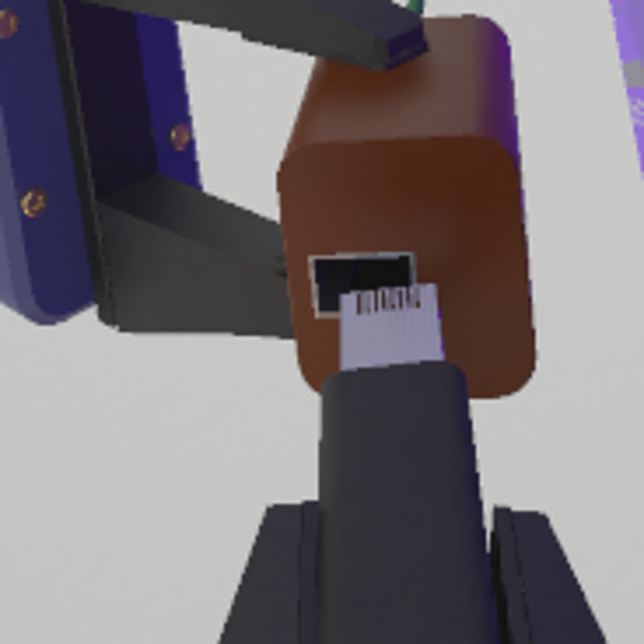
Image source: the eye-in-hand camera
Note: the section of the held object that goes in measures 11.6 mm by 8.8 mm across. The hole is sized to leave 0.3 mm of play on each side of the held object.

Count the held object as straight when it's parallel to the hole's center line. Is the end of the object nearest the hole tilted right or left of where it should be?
left
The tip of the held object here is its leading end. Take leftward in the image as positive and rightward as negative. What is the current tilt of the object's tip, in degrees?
7°
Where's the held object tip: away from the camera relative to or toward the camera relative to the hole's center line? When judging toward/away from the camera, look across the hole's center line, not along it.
away
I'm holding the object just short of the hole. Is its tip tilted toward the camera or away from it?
Toward the camera.
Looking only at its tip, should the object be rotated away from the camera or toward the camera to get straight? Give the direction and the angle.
Away from the camera, 9°
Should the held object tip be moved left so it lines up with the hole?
yes
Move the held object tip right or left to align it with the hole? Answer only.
left
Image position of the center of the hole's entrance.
(364, 284)
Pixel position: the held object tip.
(390, 309)
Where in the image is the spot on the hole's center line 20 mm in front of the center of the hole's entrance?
(347, 385)
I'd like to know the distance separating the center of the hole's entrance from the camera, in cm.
17.2 cm
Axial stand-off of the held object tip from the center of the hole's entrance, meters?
0.002 m
